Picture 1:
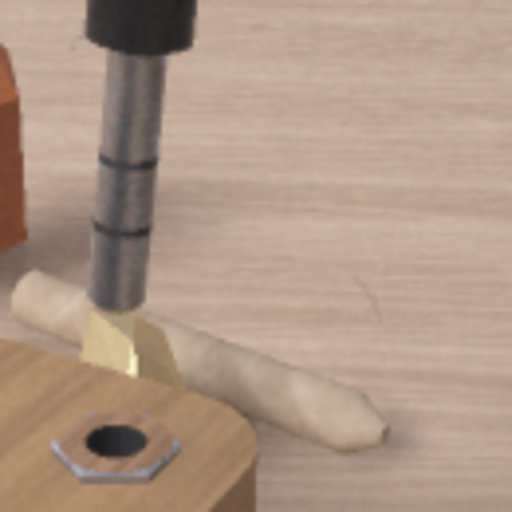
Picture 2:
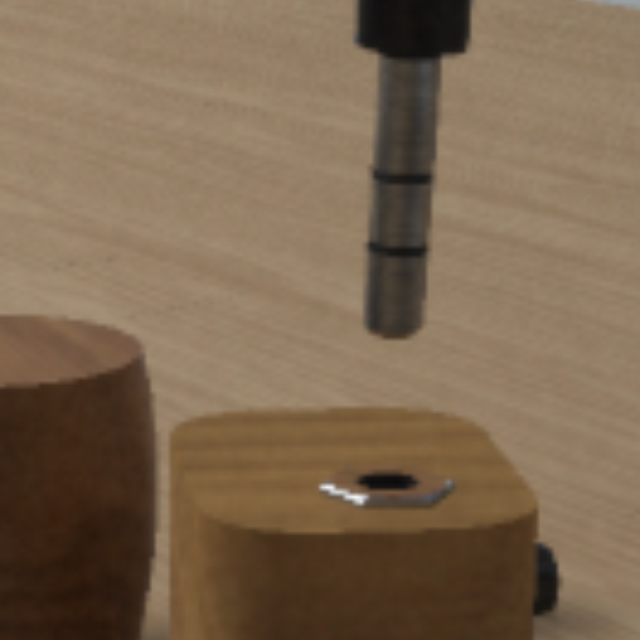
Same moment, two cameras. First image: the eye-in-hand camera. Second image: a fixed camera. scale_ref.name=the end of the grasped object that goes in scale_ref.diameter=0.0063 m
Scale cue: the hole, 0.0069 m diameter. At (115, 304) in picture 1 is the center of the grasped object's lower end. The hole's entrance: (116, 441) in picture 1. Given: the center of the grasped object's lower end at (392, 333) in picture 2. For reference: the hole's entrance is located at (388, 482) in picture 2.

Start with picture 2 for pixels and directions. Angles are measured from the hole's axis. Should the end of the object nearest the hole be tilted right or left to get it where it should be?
right

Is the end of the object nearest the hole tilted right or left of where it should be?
left

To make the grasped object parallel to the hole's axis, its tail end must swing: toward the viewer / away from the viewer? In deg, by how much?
Away, 4°

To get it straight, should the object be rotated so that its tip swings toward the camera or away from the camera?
Toward the camera

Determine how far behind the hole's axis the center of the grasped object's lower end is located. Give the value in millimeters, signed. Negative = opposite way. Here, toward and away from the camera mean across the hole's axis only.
0.1

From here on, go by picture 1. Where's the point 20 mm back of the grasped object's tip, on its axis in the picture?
(131, 128)

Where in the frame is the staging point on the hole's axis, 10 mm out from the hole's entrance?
(115, 356)

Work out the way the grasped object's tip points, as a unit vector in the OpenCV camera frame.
[-0.09, 0.98, 0.19]

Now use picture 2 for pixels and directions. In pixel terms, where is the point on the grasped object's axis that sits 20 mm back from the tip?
(405, 143)

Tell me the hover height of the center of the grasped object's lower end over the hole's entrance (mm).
16.0 mm

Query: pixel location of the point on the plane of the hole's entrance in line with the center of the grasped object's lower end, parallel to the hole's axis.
(389, 481)

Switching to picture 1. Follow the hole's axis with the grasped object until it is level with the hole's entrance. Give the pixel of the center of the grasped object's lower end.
(116, 441)
